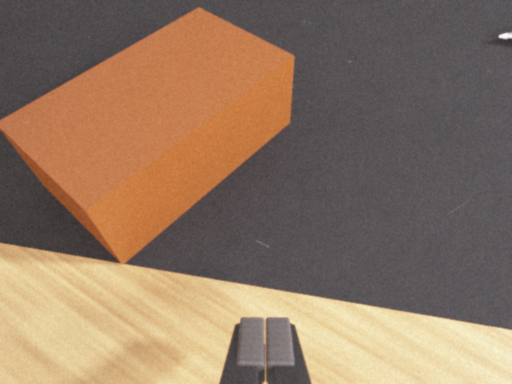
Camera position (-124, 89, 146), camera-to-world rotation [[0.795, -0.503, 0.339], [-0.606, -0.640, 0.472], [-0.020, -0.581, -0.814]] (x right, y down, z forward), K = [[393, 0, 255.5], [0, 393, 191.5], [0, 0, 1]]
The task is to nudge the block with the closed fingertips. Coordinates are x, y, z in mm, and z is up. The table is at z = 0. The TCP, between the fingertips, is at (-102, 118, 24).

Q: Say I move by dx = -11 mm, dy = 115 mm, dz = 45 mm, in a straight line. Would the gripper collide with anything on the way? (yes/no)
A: no

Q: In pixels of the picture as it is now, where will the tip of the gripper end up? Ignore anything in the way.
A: (32, 36)

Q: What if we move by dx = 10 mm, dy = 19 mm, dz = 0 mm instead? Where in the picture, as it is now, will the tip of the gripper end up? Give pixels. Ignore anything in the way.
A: (253, 261)
